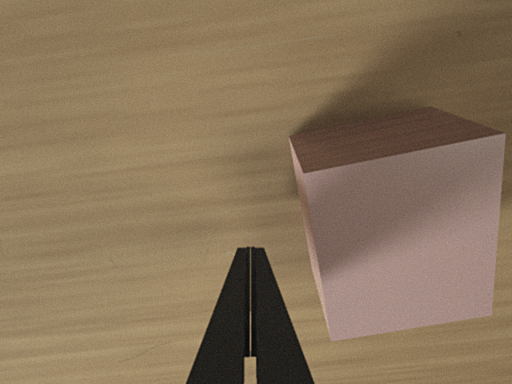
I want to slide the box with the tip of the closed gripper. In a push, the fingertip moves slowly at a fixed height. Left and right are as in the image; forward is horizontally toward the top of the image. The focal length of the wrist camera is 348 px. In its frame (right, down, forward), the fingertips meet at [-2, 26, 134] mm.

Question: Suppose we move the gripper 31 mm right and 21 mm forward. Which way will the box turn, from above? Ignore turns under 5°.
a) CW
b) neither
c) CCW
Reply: a

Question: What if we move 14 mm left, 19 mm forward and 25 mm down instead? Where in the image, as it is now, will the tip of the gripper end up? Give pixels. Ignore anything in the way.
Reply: [217, 188]

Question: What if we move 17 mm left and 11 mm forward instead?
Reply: [204, 233]

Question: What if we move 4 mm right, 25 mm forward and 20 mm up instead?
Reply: [261, 227]

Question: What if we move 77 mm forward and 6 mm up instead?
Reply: [249, 42]

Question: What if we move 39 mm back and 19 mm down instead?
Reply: [251, 304]
